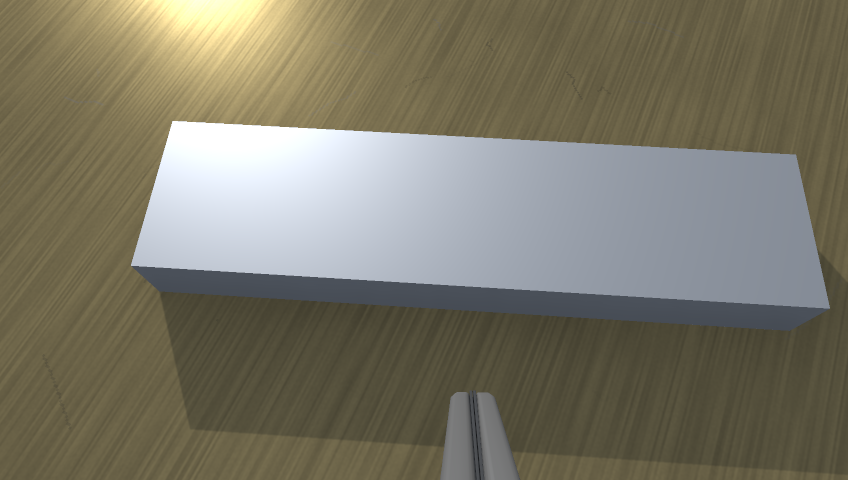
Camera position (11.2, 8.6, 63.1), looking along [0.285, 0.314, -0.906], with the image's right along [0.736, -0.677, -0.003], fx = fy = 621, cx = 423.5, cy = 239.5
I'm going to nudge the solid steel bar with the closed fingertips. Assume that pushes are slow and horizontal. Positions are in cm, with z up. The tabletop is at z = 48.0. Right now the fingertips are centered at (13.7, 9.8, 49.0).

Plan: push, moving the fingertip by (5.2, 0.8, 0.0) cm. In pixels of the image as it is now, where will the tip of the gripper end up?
(596, 235)

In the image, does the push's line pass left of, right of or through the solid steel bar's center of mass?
Right of it

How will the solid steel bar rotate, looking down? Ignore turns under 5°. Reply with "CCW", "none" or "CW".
CCW
